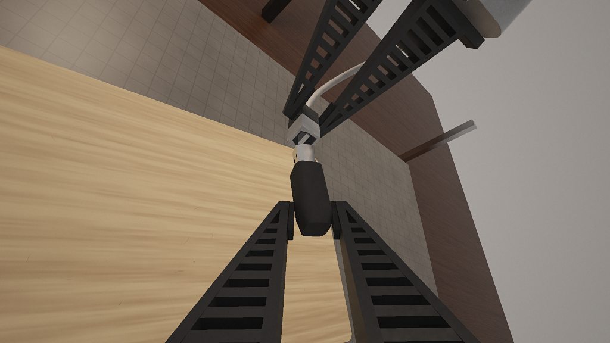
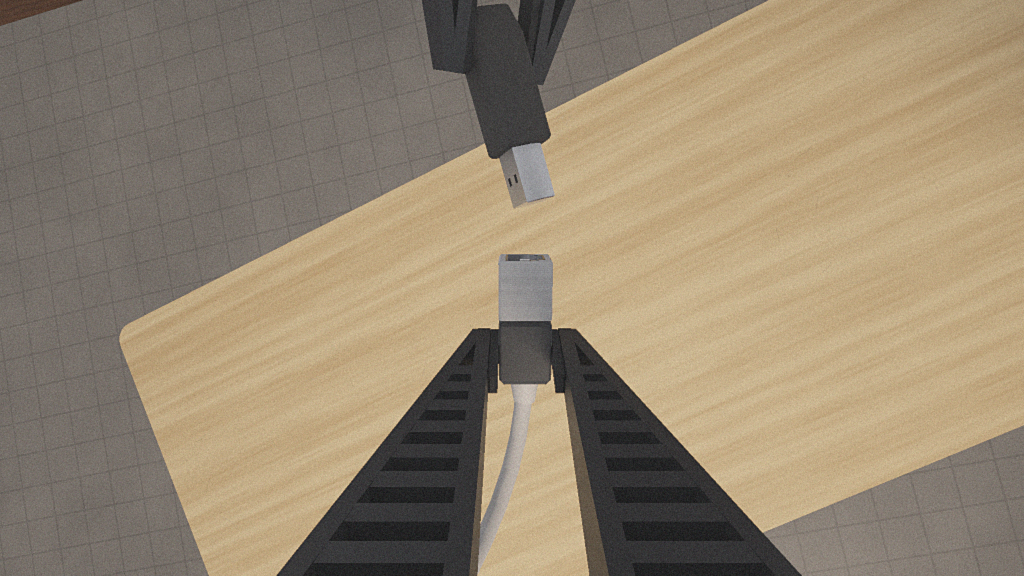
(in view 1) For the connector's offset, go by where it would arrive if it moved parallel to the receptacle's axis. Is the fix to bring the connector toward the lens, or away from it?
Away from the lens, 2.2 mm.
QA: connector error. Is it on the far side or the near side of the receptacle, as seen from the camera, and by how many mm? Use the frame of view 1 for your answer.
Near side, 2.2 mm
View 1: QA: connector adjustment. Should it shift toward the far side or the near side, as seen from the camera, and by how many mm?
Far side, 2.2 mm
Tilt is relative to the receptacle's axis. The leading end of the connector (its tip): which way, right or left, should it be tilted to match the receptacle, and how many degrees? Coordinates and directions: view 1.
Right, 7.7°
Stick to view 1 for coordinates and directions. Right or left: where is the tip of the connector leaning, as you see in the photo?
left
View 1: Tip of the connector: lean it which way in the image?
Right
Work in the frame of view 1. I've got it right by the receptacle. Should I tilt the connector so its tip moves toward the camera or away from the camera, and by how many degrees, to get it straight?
Tip away from the camera, 16.1°
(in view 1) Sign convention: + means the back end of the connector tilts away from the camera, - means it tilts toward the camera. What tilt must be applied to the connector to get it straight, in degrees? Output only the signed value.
-16.1
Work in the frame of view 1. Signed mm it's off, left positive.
0.9 mm
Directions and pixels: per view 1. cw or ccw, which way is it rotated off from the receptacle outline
ccw
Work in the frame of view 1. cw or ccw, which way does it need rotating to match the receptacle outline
cw
